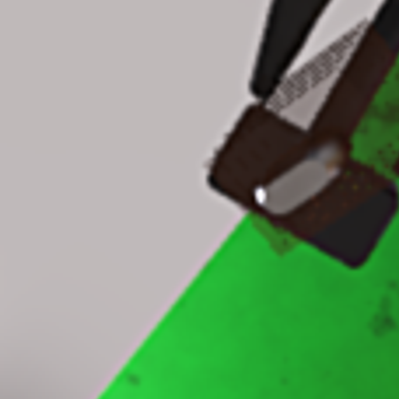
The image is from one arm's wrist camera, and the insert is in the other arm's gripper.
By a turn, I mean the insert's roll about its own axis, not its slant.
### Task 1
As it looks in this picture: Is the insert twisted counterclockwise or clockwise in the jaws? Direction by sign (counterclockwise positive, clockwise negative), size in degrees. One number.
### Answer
-24.3
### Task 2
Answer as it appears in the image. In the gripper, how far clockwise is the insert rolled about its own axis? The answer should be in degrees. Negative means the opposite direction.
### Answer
24.3
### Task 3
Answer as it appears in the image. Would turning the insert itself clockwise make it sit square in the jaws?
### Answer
no
